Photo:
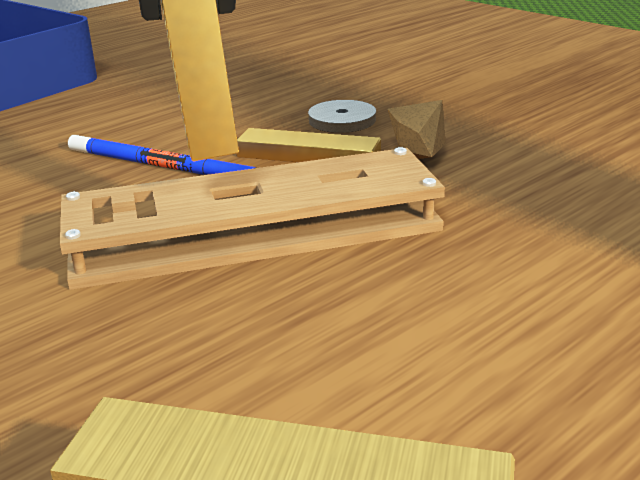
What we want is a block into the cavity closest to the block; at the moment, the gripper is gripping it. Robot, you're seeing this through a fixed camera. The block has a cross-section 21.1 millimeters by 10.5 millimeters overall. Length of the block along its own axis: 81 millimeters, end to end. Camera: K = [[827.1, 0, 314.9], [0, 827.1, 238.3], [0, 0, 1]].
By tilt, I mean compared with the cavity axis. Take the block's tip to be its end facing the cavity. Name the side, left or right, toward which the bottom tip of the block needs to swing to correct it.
left

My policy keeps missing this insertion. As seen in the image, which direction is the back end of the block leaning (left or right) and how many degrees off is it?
Left, 3 degrees

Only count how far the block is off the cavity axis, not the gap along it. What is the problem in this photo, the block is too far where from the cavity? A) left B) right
A

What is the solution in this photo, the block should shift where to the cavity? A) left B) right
B

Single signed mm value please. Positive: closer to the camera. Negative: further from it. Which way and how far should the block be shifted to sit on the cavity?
-10.0
